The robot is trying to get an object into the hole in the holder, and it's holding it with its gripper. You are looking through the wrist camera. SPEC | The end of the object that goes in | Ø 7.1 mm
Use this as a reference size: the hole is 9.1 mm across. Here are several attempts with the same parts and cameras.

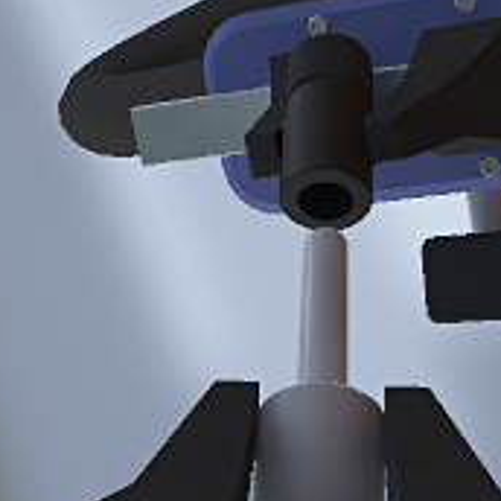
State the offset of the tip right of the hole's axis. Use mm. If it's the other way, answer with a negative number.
0

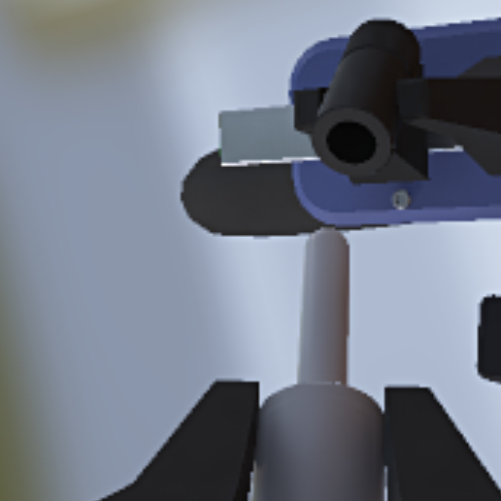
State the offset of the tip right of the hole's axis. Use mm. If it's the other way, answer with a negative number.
1

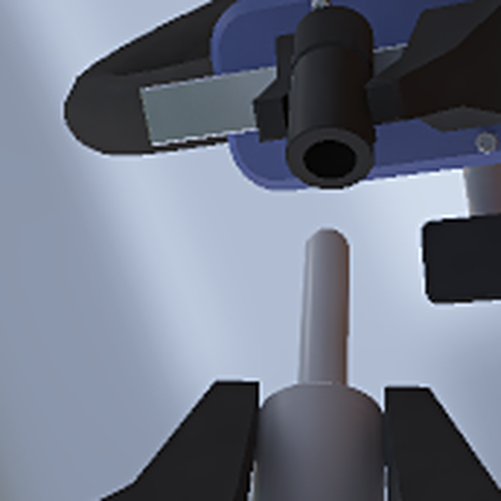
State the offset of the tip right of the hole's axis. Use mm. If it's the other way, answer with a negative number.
0

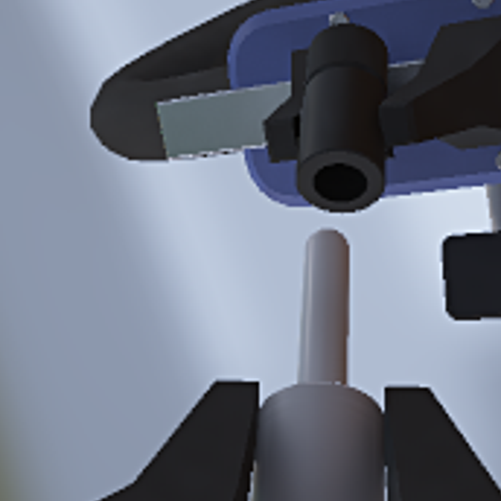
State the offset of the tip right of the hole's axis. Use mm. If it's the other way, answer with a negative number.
-1

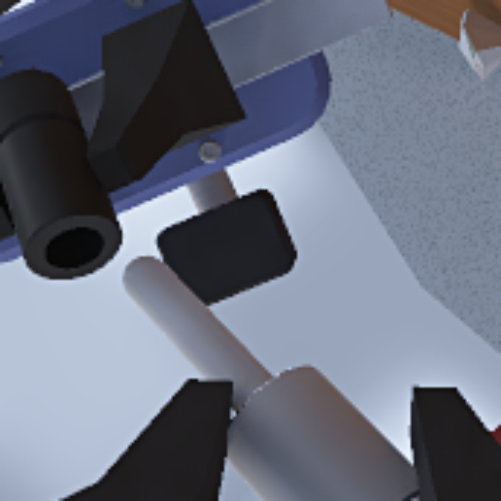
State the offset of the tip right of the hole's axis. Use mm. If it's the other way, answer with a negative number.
7

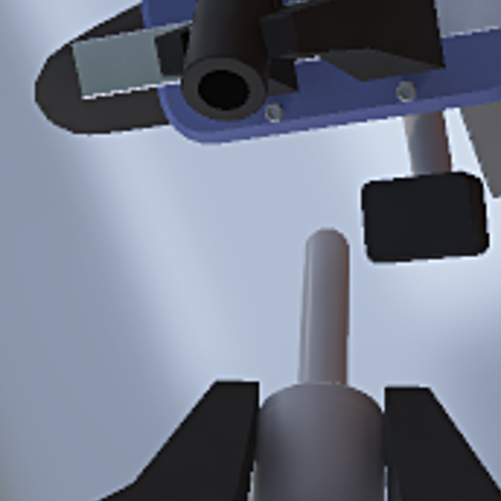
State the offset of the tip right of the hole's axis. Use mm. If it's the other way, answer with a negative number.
19

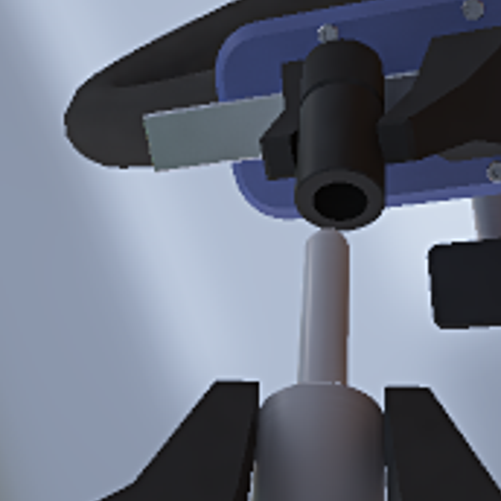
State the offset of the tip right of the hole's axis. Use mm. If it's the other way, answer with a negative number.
-2

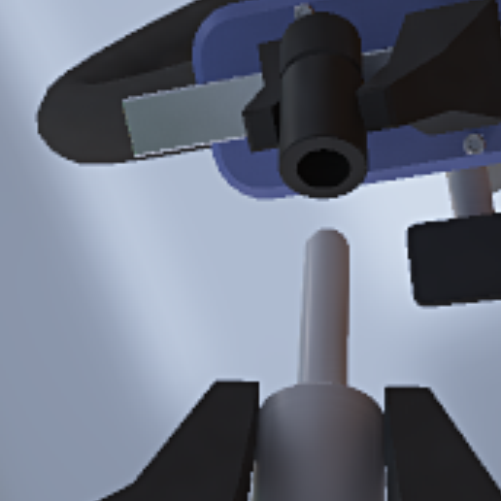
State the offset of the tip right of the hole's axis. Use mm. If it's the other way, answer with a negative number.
0
